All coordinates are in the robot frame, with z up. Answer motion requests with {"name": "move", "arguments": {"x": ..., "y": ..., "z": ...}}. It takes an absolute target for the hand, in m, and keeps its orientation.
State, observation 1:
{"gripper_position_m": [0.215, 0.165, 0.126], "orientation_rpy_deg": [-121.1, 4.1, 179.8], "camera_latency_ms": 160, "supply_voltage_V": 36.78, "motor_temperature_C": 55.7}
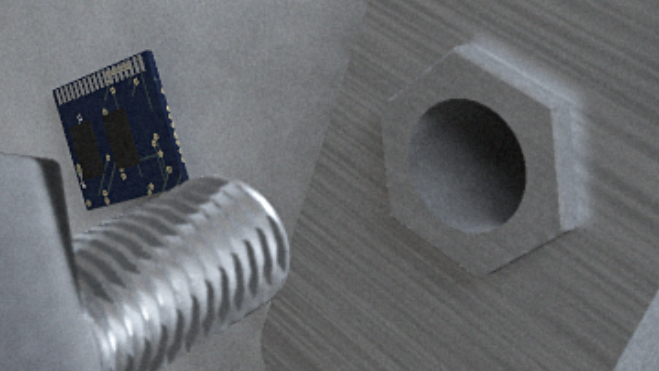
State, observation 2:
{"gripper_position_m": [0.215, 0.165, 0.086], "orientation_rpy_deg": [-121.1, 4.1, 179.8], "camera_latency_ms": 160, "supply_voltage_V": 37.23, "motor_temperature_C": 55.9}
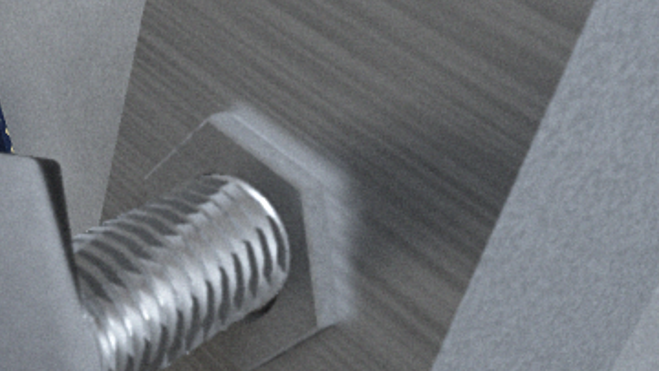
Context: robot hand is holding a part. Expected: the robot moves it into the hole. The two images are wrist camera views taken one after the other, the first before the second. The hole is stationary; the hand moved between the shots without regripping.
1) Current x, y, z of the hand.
[0.215, 0.165, 0.086]

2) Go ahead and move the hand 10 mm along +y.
{"name": "move", "arguments": {"x": 0.215, "y": 0.175, "z": 0.086}}
